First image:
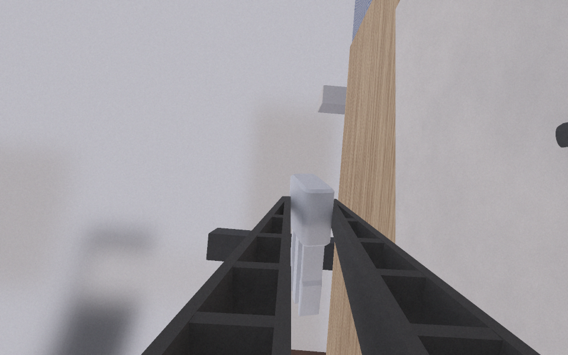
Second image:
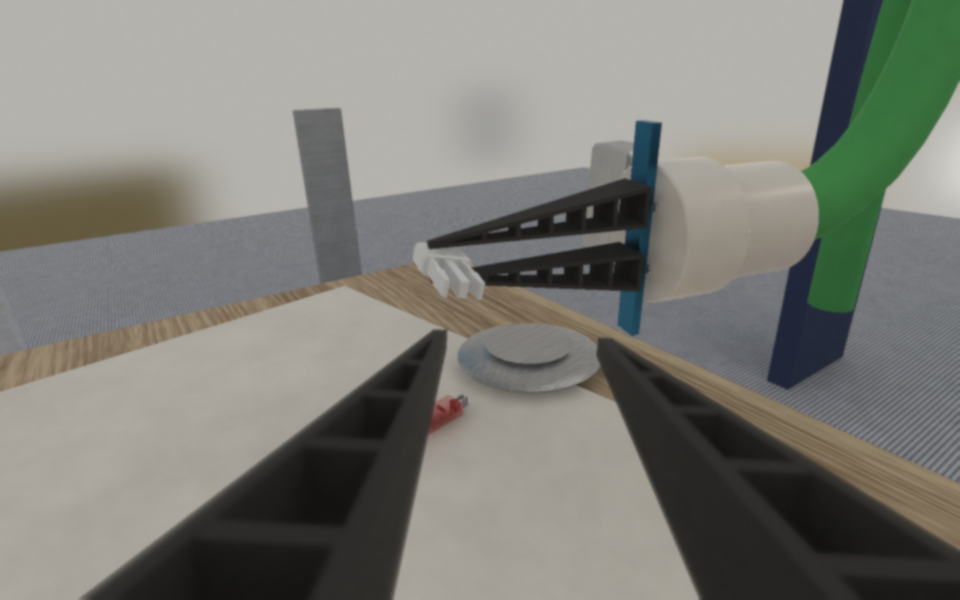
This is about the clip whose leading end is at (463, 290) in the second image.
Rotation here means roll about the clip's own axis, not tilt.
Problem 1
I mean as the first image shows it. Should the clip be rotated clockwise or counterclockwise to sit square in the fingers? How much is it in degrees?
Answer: 13.7° clockwise
